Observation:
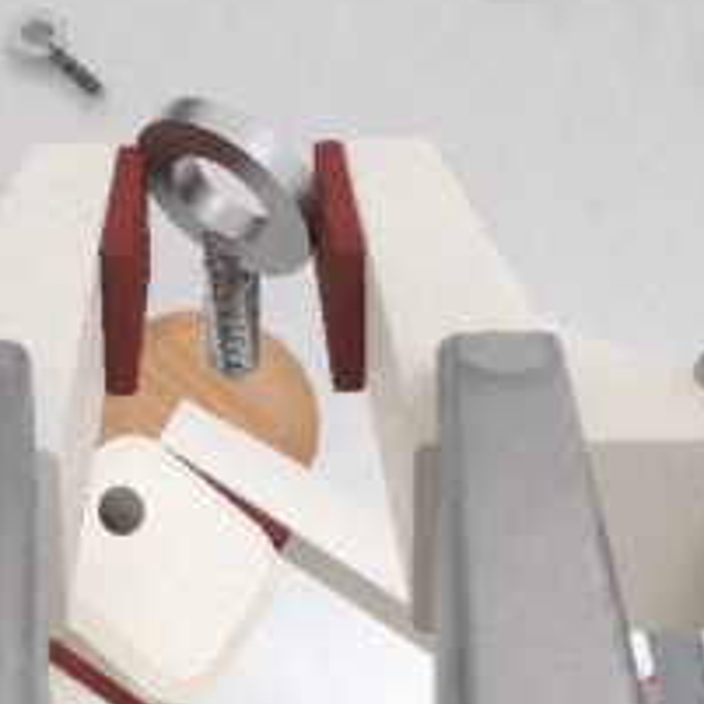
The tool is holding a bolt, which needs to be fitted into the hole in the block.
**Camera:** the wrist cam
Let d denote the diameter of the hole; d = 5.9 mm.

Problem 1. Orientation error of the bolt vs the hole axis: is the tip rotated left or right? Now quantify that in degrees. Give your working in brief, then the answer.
Tip at (234, 358)
30 mm back along its center line: (229, 156)
If it were straight, that would be at (344, 231)
The difference has a component of 105.4 px left
At about 12.57 px/mm, that's 105.4 / 12.57 = 8.4 mm
Its rear end leans asin(8.4 / 30) = 16° that way, so its tip points right
Answer: 16 degrees right
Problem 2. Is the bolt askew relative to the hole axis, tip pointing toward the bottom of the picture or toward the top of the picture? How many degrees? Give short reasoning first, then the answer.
Tip at (234, 358)
30 mm back along its center line: (229, 156)
If it were straight, that would be at (344, 231)
The difference has a component of 73.8 px toward the top of the picture
At about 12.03 px/mm, that's 73.8 / 12.03 = 6.1 mm
Its rear end leans asin(6.1 / 30) = 12° that way, so its tip points toward the bottom of the picture
Answer: 12 degrees down
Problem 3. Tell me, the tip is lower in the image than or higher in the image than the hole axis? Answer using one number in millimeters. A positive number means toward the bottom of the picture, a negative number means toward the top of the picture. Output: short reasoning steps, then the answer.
Tip at (234, 358), hole at (122, 510)
Gap along the axis ≈ 54.5 mm
Pushed straight in, it lands at (112, 499)
Its miss has a component of 9.6 px toward the top of the picture
Scale that way ≈ 8.45 px/mm
Offset = 9.6 / 8.45 = 1.1 mm
Answer: -1.1
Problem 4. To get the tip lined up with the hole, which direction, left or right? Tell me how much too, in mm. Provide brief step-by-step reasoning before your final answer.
Tip at (234, 358), hole at (122, 510)
Gap along the axis ≈ 54.5 mm
Pushed straight in, it lands at (112, 499)
Its miss has a component of 10.2 px left
Scale that way ≈ 7.98 px/mm
Offset = 10.2 / 7.98 = 1.3 mm
Answer: 1.3 mm right
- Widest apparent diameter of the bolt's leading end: 52 px
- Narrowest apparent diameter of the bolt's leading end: 46 px
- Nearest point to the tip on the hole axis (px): (248, 372)
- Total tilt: 20 degrees
